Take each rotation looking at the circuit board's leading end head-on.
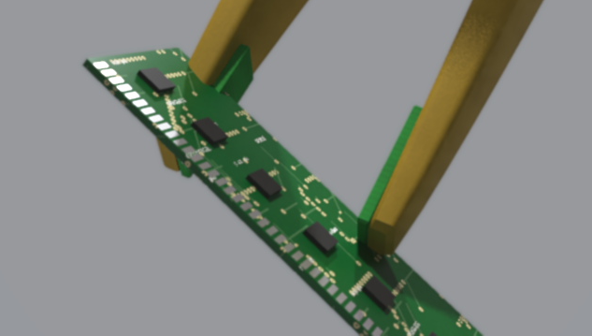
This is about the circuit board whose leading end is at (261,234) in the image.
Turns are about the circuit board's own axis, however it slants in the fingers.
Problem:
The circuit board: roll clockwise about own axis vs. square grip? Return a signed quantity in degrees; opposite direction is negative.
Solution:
23
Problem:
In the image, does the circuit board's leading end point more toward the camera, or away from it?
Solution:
toward
